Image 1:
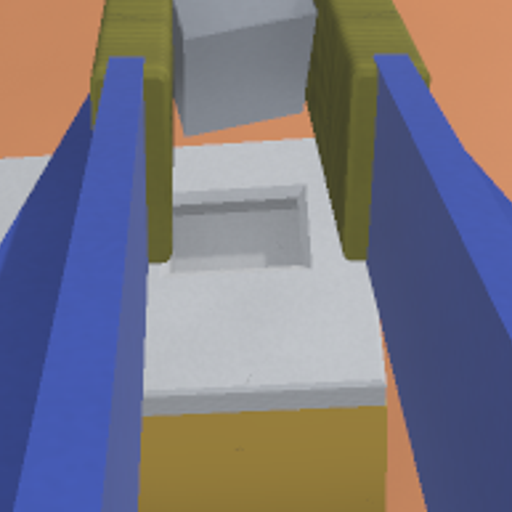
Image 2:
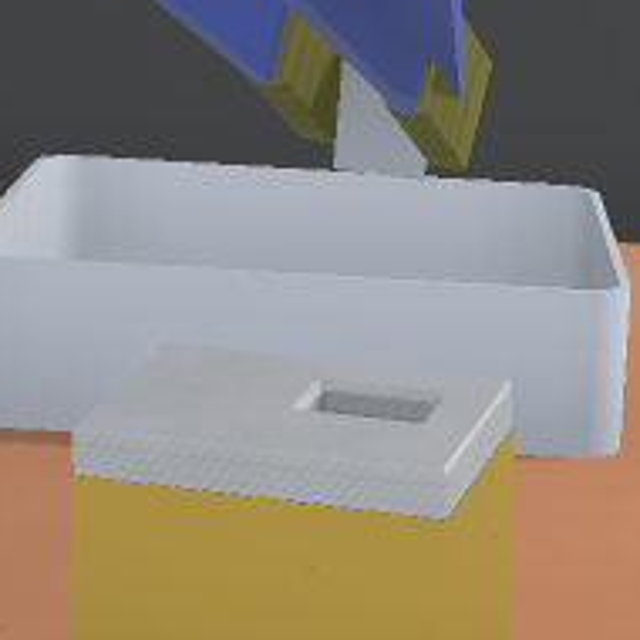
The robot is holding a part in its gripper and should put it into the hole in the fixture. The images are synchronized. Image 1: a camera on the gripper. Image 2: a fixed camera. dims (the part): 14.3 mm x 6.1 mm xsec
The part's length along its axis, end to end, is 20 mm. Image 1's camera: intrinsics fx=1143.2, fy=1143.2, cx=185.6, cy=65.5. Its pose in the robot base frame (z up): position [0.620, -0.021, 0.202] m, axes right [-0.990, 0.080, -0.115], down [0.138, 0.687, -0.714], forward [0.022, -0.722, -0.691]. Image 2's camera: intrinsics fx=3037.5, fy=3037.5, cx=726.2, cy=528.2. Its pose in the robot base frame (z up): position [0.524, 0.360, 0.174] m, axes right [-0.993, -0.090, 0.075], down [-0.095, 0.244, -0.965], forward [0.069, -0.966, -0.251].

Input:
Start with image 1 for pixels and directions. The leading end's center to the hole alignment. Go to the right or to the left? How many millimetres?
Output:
Left, 3.1 mm
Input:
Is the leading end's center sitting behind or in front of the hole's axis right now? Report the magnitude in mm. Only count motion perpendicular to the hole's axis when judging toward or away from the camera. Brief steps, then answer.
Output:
Image 1: leading end at [237, 104], hole at [234, 230]
Image 2: leading end at [380, 167], hole at [370, 400]
Let g be the gap along the axis, d the offset away from image 1's camera, and s the offset to the right in image 1
s ≈ 3.1 mm
In image 1 it looks 14.5 mm out along the axis: 0.47 g + 0.88 d - 0.02 s = 14.5
In image 2 it looks 37.0 mm out along the axis: 0.93 g + 0.37 d - 0.07 s = 37.0
Solving: g = 42.5 mm, d = -6.1 mm
Answer: In front, 6.1 mm
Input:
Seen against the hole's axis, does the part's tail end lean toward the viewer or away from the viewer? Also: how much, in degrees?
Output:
Toward, 3°
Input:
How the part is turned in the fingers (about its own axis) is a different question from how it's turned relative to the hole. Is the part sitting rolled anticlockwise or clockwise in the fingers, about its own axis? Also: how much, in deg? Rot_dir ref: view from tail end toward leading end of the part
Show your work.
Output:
Across its leading end, its midline runs from [178, 116] to [295, 92]
Square in the fingers, that would run from [177, 104] to [297, 103]
So it's rolled about 13° anticlockwise
Answer: Anticlockwise, 13°
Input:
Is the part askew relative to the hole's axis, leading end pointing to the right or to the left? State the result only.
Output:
Left
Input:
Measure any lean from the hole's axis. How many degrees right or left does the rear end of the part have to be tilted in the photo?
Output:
6° left.
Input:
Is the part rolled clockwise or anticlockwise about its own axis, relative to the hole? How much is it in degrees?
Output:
Anticlockwise, 13°
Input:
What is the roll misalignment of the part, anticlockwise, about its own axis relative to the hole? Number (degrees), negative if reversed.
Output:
13
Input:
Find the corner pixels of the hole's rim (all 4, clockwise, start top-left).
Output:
[169, 200], [296, 193], [301, 260], [169, 268]
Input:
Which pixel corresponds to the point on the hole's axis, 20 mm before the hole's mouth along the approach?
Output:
[222, 162]
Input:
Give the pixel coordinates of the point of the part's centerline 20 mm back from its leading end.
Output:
[243, 3]
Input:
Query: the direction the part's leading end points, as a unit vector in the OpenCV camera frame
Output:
[0.01, 0.55, 0.83]
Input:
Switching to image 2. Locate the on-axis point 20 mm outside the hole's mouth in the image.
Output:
[369, 287]
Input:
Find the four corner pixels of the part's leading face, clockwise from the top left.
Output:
[336, 155], [426, 166], [423, 180], [333, 169]
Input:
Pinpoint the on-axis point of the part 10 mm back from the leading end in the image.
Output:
[385, 108]
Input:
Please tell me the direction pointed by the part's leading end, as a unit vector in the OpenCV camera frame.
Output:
[-0.14, 0.87, 0.46]
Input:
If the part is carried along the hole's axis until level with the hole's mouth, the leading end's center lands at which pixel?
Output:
[381, 415]
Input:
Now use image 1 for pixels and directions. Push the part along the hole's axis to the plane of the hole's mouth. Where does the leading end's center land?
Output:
[260, 264]
